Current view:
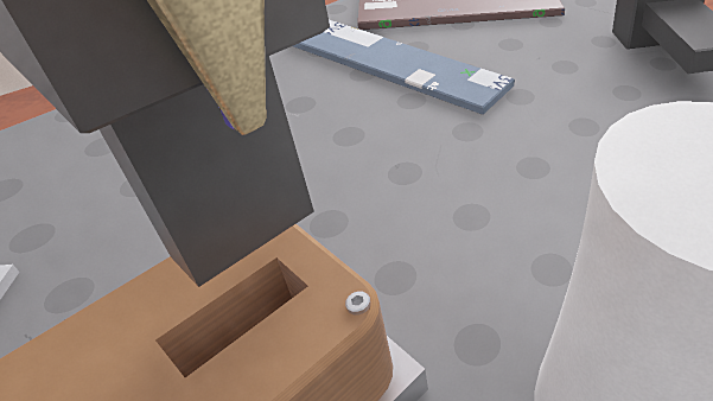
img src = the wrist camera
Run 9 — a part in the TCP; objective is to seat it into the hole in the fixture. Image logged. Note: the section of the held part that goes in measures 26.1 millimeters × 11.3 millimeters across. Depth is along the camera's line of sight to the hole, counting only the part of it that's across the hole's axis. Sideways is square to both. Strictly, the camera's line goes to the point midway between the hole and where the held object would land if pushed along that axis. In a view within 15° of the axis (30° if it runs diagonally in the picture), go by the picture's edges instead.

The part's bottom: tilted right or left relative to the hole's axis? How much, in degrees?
0°
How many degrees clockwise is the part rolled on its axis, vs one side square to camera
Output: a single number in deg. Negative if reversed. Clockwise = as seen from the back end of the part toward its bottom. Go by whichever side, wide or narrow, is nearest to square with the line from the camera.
-16
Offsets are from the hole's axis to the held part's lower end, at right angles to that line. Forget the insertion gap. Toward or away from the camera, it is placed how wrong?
Too far away from the camera
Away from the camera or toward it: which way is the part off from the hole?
away
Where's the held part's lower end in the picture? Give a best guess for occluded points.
(246, 235)
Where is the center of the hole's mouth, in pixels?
(235, 311)
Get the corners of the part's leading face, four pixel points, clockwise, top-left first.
(176, 259), (284, 193), (310, 214), (201, 285)
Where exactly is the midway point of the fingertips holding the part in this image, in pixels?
(180, 77)
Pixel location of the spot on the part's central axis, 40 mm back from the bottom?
(177, 70)
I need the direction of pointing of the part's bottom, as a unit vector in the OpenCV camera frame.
[0.00, 0.78, 0.63]
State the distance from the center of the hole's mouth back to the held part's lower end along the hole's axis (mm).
9 mm
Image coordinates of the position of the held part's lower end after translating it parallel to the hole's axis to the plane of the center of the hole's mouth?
(258, 264)
